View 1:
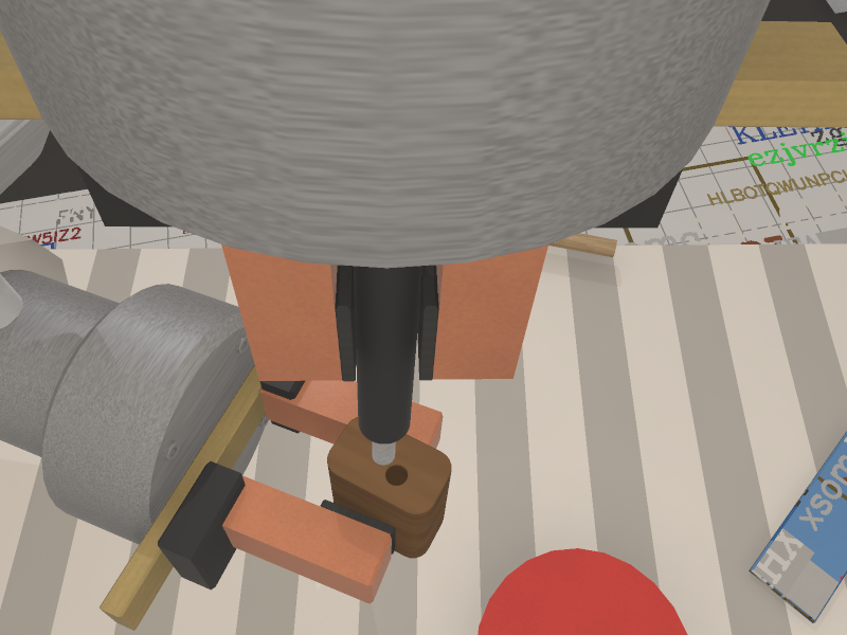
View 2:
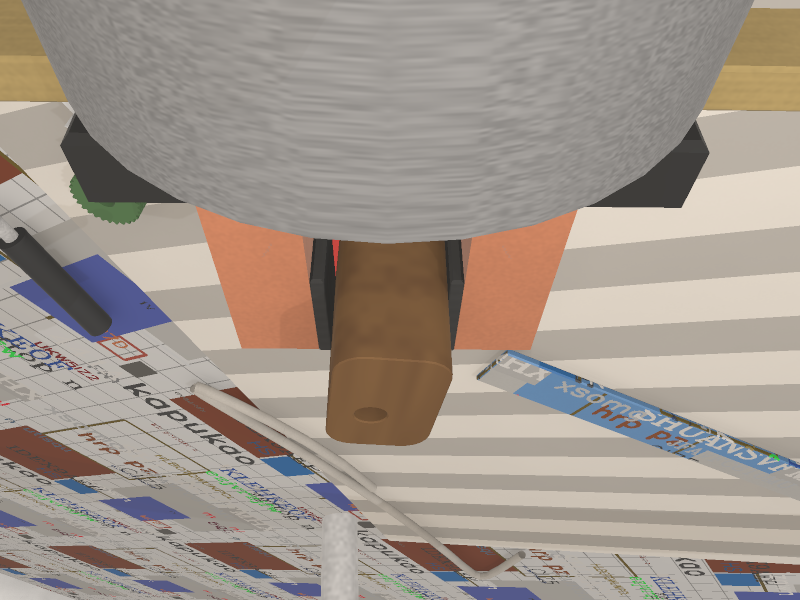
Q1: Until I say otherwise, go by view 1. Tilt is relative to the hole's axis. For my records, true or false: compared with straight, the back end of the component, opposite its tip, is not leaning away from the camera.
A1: False
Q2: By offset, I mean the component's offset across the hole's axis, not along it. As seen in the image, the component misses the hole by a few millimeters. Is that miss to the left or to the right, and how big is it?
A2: To the left, 3.0 mm
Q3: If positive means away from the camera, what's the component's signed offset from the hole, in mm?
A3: -3.1 mm
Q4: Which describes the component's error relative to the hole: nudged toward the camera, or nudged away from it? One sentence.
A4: It's nudged toward the camera.
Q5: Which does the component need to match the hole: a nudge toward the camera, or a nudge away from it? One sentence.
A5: It needs a nudge away from the camera.
